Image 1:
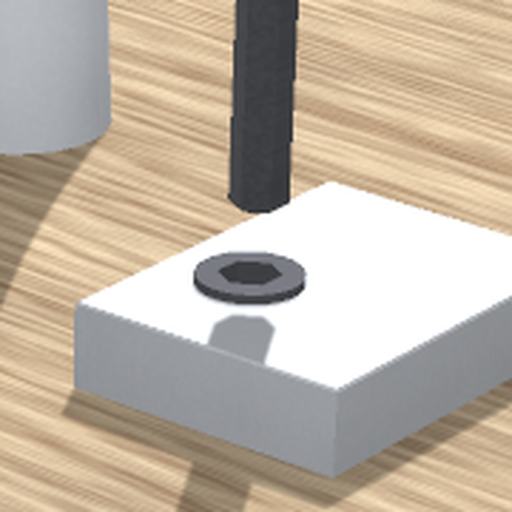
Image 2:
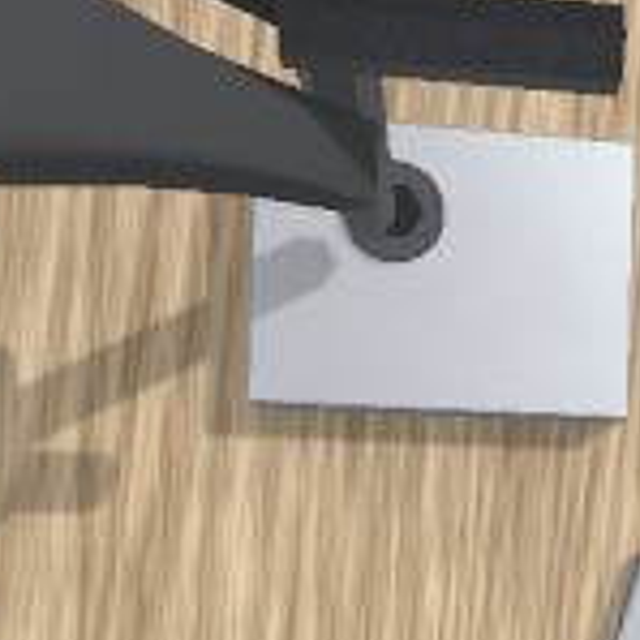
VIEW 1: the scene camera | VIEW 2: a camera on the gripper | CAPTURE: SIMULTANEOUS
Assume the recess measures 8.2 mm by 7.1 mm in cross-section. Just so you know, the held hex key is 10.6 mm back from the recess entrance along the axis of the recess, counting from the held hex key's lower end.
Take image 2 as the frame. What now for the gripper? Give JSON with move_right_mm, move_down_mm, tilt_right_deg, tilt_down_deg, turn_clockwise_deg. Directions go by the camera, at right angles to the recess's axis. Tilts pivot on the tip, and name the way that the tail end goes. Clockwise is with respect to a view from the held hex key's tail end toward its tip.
{"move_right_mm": 3.2, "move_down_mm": -3.0, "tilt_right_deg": 0, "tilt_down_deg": 0, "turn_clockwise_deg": 0}
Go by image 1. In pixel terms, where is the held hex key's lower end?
(258, 204)
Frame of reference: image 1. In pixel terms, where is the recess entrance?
(250, 272)
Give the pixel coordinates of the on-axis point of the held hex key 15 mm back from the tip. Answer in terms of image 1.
(263, 84)
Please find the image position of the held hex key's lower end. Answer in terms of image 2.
(366, 213)
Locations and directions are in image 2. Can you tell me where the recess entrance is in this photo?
(394, 210)
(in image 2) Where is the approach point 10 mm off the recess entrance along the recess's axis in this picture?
(392, 192)
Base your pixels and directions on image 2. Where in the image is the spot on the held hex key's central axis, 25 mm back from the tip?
(356, 162)
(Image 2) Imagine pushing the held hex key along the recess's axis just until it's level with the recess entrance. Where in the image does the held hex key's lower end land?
(370, 230)
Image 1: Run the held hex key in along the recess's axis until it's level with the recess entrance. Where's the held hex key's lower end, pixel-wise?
(255, 286)
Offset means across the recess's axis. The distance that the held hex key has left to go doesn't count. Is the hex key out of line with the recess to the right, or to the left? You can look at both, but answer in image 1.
right
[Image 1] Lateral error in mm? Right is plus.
1 mm
